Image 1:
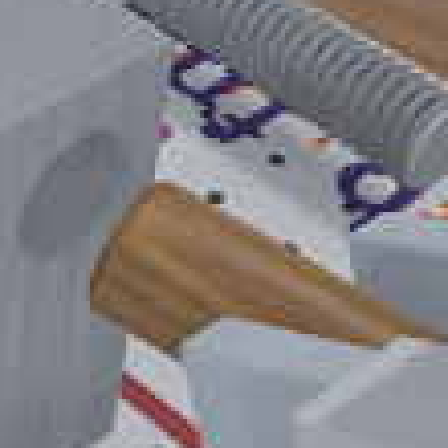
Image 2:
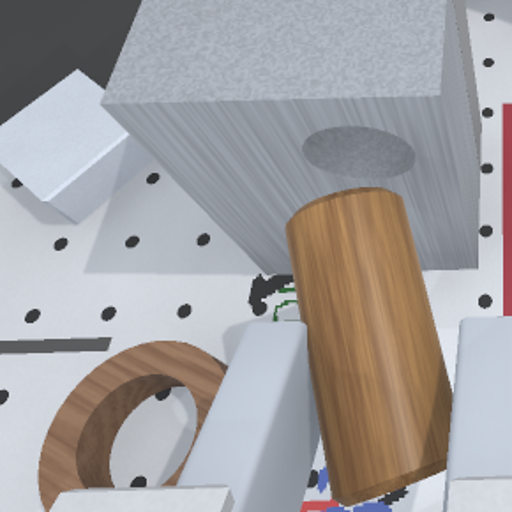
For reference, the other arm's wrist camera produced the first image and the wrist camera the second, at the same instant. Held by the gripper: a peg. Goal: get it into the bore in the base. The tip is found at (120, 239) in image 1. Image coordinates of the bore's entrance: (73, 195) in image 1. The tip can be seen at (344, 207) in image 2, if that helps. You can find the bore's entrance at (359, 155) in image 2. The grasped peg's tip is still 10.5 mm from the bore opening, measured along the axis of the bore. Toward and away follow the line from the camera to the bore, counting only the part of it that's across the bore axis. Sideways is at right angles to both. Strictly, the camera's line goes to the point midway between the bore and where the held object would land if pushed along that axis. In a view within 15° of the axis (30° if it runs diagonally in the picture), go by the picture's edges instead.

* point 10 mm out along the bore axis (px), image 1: (125, 233)
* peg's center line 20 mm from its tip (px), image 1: (250, 315)
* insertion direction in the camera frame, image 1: [-0.66, -0.52, 0.55]
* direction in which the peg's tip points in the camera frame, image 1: [-0.83, -0.49, 0.26]
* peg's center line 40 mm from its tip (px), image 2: (396, 450)
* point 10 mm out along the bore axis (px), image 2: (353, 204)
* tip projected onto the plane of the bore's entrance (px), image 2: (351, 155)
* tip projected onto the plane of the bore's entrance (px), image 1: (66, 199)

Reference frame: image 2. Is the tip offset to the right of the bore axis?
no

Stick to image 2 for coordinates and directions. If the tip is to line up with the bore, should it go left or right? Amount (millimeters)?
right, 1 mm

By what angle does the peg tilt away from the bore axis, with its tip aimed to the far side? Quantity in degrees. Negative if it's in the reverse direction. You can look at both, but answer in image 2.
-5

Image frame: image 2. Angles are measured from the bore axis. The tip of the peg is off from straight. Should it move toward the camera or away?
away

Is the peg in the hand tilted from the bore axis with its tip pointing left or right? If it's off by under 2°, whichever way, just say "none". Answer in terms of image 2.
left
